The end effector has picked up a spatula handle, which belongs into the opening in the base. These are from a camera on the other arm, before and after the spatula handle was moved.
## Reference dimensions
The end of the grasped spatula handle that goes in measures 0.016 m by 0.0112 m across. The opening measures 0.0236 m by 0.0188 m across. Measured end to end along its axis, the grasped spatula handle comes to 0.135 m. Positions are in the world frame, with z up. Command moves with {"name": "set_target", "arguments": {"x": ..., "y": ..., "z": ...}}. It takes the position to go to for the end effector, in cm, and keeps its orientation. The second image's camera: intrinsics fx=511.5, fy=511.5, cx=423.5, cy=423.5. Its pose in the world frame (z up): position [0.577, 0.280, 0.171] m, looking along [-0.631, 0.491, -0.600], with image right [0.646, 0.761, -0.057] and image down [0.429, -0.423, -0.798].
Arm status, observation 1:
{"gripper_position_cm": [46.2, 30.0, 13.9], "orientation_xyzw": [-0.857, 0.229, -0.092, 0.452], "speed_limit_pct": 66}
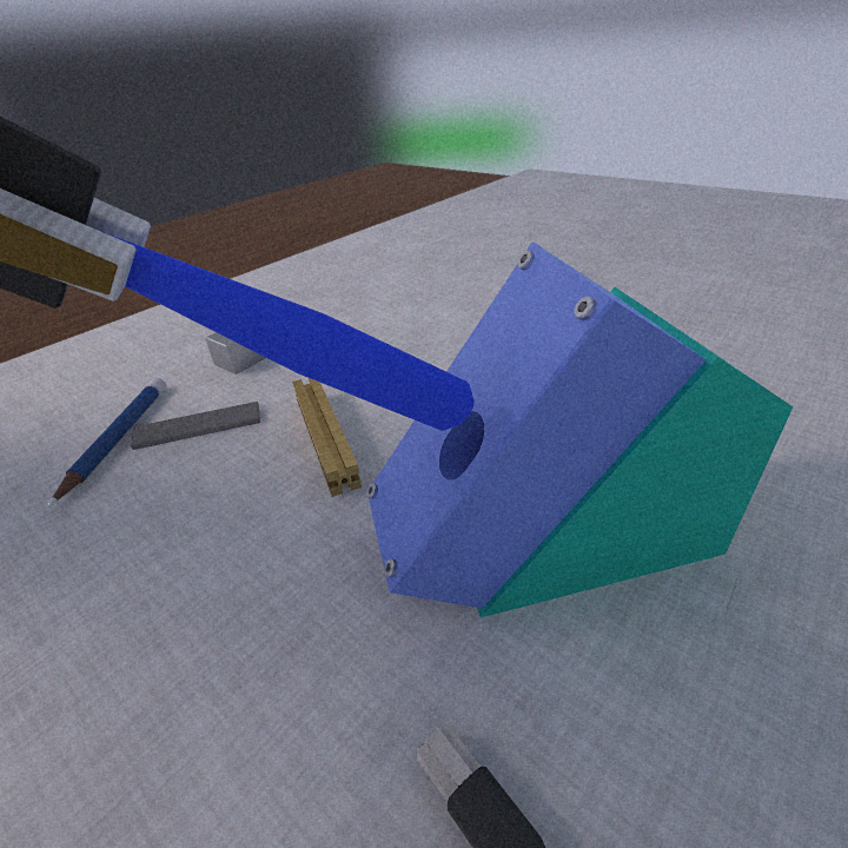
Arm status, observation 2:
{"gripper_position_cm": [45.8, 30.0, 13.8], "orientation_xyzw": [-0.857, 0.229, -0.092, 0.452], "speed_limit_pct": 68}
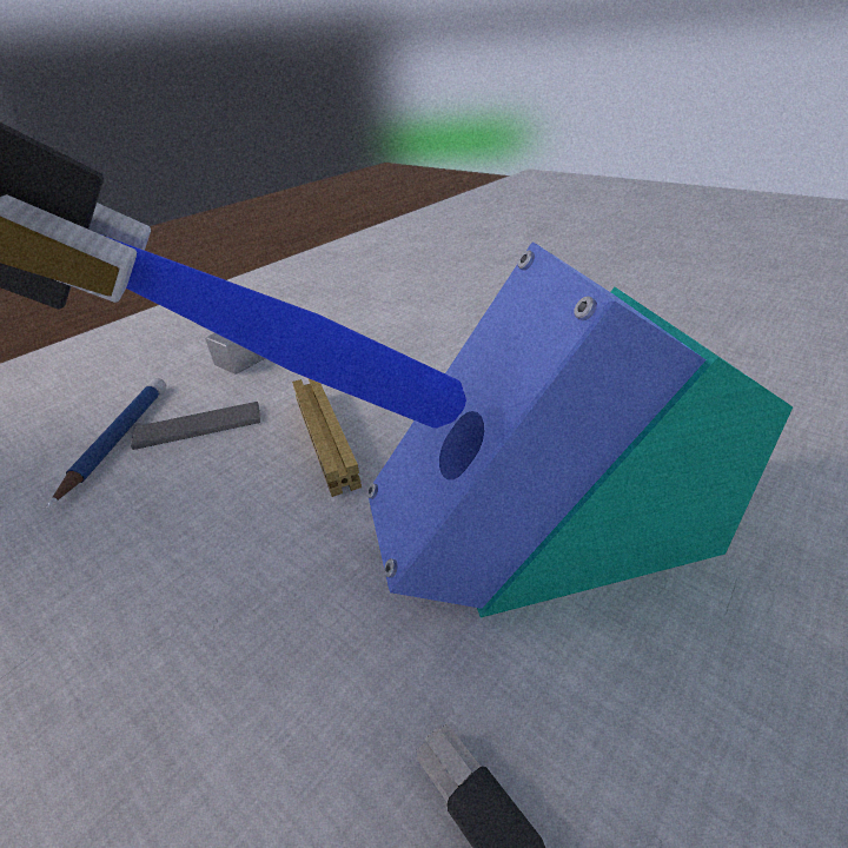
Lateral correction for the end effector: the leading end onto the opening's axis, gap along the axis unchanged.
{"name": "set_target", "arguments": {"x": 45.3, "y": 29.5, "z": 12.8}}
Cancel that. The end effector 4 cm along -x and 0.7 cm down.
{"name": "set_target", "arguments": {"x": 41.8, "y": 30.0, "z": 13.1}}
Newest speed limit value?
68%
